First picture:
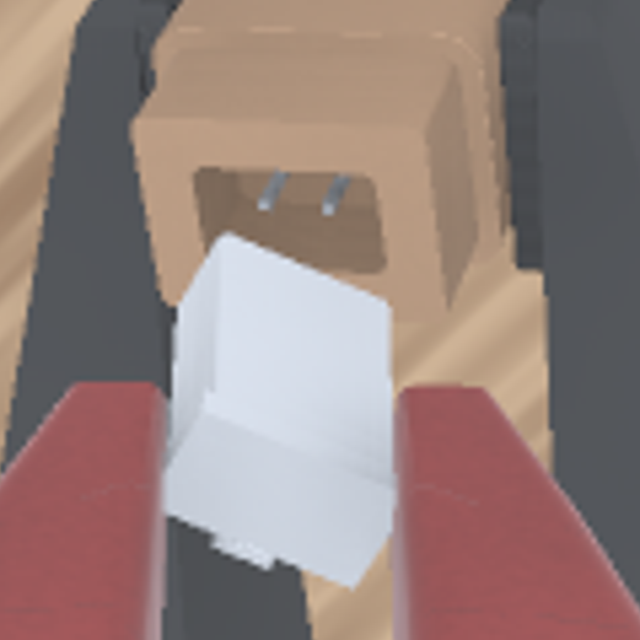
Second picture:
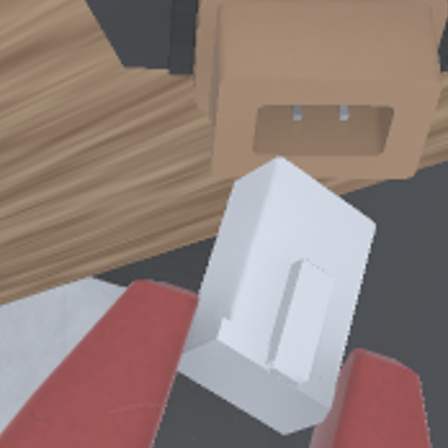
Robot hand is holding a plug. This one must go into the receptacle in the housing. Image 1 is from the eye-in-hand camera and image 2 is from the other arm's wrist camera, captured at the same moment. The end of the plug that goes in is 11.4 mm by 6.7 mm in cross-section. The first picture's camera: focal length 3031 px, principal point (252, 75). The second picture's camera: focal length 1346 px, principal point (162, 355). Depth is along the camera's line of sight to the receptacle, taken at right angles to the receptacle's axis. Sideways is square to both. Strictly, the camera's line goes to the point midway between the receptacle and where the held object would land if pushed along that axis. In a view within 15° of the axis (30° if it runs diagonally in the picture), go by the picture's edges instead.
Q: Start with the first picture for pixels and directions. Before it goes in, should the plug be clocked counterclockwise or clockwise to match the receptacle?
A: counterclockwise

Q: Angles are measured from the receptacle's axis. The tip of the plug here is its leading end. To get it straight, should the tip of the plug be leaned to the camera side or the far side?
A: Lean it 8° to the camera side.

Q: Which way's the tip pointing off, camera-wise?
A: Away from the camera.

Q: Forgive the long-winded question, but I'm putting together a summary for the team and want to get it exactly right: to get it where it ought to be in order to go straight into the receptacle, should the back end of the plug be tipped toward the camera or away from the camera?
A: Away

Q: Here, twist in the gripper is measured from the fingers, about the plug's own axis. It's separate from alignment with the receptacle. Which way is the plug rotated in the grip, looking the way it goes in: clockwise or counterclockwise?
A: clockwise

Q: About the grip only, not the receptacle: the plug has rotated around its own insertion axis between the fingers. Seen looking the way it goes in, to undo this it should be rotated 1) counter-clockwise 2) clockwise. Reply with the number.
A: 1

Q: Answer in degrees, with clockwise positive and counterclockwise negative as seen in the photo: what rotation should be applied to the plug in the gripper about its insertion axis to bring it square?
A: -26°

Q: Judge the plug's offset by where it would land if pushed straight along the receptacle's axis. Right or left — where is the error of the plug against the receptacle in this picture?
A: Right

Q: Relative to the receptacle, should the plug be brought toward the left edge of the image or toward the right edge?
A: It should be brought toward the left edge.

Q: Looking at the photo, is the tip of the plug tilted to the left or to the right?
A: To the left.
